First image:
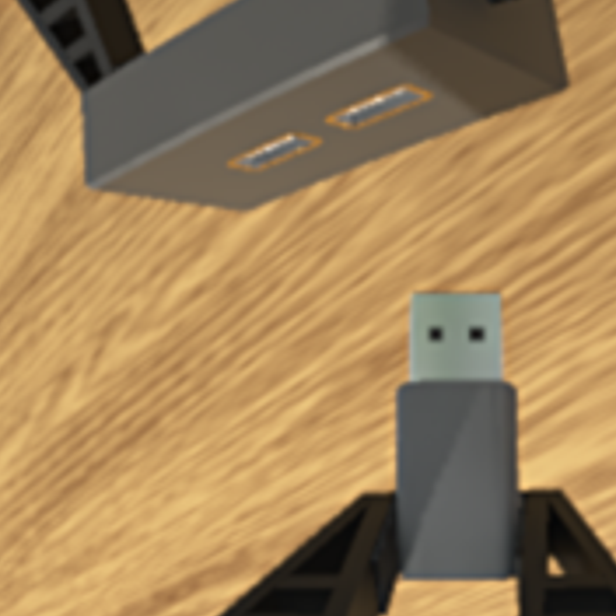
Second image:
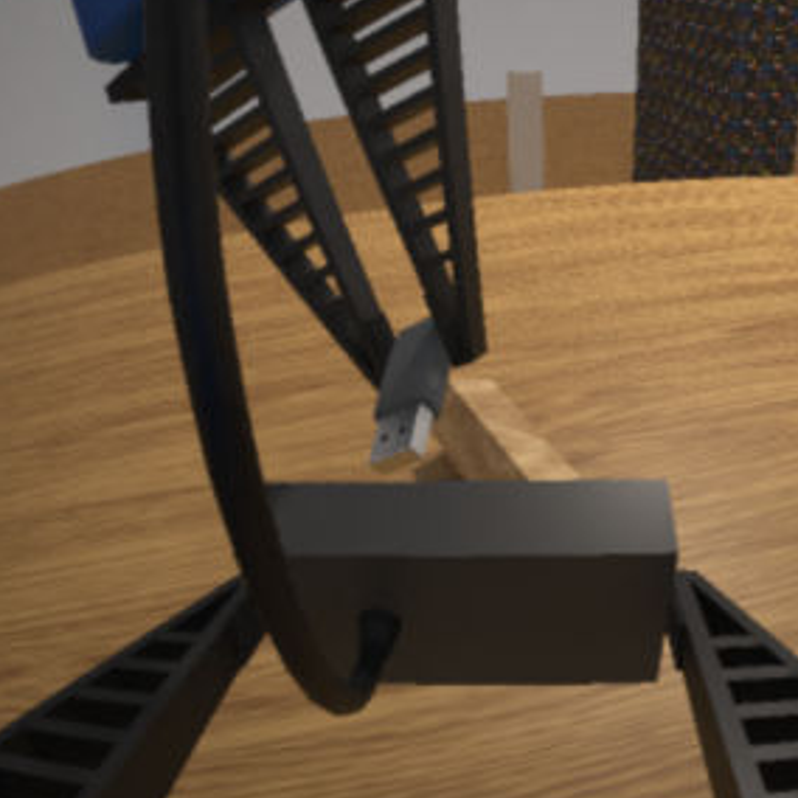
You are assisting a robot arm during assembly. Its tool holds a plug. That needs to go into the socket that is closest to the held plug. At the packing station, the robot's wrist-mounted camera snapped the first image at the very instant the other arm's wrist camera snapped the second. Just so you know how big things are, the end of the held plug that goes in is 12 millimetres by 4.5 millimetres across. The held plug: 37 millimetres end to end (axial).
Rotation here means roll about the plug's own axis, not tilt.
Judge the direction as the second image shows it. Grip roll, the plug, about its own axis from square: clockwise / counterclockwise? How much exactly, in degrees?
Counterclockwise, 5°
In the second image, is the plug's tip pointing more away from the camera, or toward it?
Toward
